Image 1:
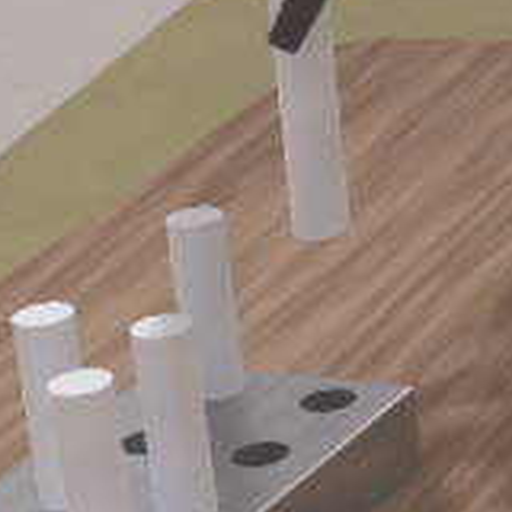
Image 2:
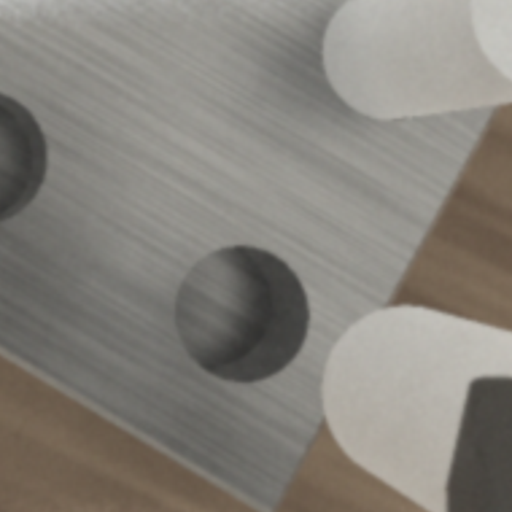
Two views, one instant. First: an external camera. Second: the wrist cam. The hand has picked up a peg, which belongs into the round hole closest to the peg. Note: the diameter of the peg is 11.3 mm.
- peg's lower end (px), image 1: (321, 229)
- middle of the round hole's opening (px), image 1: (328, 400)
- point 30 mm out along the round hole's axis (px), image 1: (311, 263)
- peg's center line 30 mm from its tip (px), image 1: (307, 88)
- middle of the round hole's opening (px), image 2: (242, 313)
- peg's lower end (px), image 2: (408, 393)
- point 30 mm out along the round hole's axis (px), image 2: (332, 343)
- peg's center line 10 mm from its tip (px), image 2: (456, 415)
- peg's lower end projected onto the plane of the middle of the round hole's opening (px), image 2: (282, 346)
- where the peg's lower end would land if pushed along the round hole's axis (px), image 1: (341, 392)
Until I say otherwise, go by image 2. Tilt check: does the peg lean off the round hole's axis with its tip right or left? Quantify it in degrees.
right, 1°
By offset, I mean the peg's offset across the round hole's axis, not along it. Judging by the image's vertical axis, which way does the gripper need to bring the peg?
Up
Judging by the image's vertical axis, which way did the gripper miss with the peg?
Down
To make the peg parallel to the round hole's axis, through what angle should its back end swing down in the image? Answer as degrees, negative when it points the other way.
-1
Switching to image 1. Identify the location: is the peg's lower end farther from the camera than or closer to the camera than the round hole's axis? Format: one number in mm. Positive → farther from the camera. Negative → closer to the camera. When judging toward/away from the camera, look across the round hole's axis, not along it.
3
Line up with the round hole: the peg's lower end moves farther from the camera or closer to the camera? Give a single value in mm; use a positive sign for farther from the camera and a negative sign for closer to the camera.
-3
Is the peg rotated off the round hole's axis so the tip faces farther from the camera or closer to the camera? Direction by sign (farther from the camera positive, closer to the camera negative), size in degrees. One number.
1
